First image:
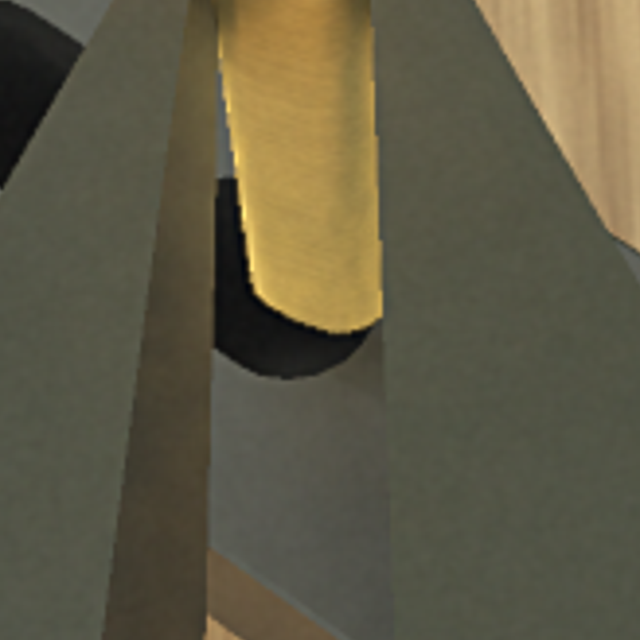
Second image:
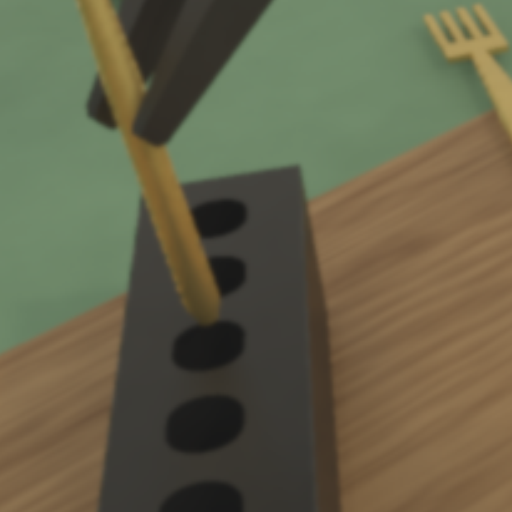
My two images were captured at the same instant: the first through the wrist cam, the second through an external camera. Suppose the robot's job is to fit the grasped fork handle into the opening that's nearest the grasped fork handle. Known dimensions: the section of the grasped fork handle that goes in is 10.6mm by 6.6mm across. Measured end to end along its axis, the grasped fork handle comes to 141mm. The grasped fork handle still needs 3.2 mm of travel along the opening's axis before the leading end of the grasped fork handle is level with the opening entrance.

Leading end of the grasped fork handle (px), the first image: [324, 303]
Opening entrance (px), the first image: [268, 274]
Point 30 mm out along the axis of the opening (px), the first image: [232, 134]
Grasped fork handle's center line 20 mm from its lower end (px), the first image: [311, 180]
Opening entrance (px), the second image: [208, 345]
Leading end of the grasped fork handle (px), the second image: [206, 315]
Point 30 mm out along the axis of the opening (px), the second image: [178, 204]
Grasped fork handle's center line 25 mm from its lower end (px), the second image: [167, 206]
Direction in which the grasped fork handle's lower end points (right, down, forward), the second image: [0.28, 0.88, 0.39]
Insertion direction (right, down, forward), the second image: [0.17, 0.92, 0.34]
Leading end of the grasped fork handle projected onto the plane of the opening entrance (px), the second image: [209, 330]
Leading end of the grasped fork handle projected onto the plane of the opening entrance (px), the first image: [326, 315]
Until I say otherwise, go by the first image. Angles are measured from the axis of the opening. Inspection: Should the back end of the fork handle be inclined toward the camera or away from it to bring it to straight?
The back end should be inclined 7° toward the camera.
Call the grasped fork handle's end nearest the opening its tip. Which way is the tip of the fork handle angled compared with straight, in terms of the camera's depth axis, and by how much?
Toward the camera, 7°
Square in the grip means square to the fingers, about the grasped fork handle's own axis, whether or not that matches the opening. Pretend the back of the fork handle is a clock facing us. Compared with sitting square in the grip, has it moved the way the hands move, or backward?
It has moved the way the hands move, 26°.
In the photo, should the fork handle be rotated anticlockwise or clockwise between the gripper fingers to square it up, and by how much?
It should be rotated 26° anticlockwise between the fingers.
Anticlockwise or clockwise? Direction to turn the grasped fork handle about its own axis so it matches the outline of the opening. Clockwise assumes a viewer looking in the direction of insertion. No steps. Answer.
Clockwise
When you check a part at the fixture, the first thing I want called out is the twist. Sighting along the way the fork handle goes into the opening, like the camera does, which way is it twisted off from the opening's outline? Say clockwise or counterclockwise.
counterclockwise
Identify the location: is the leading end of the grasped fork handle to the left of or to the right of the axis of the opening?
Right
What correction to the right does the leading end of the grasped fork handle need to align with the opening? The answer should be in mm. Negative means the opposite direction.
-3.6
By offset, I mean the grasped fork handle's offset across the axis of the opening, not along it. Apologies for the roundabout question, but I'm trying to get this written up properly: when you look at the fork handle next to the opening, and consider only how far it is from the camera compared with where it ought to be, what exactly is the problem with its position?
It's too close to the camera
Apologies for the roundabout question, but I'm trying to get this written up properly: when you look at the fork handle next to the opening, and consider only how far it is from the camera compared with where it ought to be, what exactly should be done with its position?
Move it farther from the camera
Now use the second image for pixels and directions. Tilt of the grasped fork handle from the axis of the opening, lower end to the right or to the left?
Right
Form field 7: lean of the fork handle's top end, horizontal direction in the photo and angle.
Left, 7°
